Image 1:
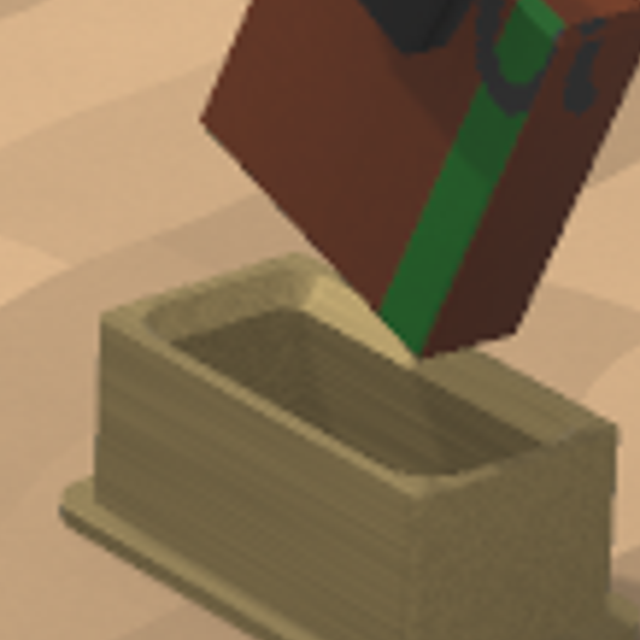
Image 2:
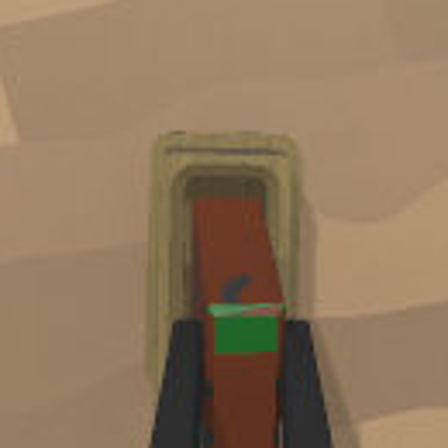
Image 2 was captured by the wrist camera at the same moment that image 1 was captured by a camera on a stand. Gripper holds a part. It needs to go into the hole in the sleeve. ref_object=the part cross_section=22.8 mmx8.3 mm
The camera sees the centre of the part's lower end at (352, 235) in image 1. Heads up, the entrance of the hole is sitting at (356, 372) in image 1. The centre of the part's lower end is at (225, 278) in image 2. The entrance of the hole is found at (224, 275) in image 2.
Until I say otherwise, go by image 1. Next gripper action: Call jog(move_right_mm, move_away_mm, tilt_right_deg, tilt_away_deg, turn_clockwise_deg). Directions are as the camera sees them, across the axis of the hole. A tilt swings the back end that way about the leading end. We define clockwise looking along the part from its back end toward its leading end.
jog(0.6, -0.7, -17, 13, 2)
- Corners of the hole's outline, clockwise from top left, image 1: (159, 320), (292, 278), (558, 425), (423, 469)
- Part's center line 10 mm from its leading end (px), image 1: (407, 112)
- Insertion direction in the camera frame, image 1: [-0.02, 0.91, 0.41]
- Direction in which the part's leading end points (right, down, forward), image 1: [-0.29, 0.75, 0.60]
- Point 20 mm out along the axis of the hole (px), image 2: (225, 301)
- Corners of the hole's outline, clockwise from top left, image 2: (184, 176), (268, 178), (263, 373), (180, 372)
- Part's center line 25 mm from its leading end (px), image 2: (243, 392)
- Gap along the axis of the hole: 8.8 mm
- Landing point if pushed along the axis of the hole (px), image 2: (224, 268)
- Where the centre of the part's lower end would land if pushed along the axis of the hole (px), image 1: (346, 366)
